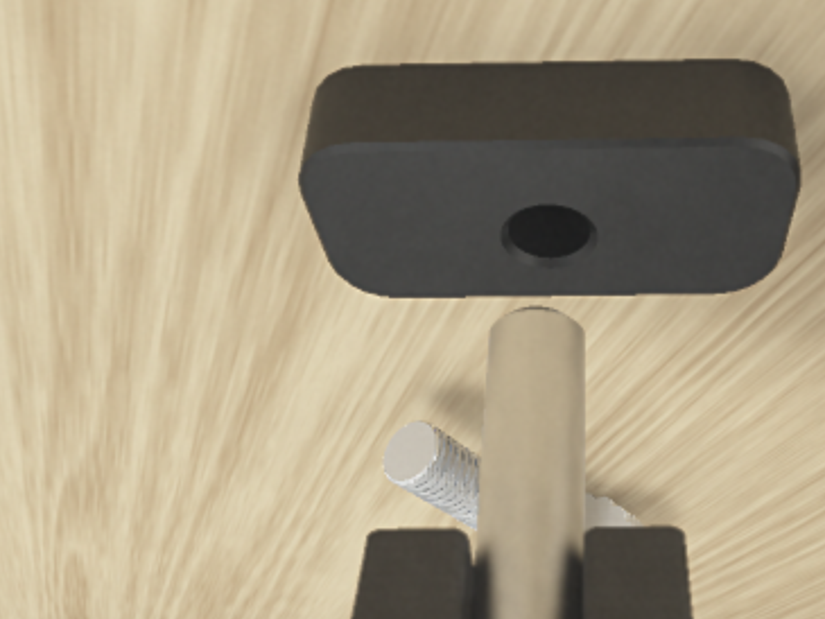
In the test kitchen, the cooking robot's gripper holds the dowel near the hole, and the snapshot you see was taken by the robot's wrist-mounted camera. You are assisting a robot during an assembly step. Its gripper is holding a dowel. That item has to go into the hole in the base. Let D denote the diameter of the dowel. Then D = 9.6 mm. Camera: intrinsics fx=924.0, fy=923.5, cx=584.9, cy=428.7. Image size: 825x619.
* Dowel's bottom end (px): (537, 326)
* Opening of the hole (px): (549, 237)
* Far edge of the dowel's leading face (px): (537, 345)
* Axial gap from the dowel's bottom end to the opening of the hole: 19.3 mm
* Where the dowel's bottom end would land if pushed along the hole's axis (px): (541, 180)
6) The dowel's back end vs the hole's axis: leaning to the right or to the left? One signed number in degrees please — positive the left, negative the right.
+1
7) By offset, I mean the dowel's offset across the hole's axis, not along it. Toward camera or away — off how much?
9.5 mm toward the camera.
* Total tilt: 1 deg
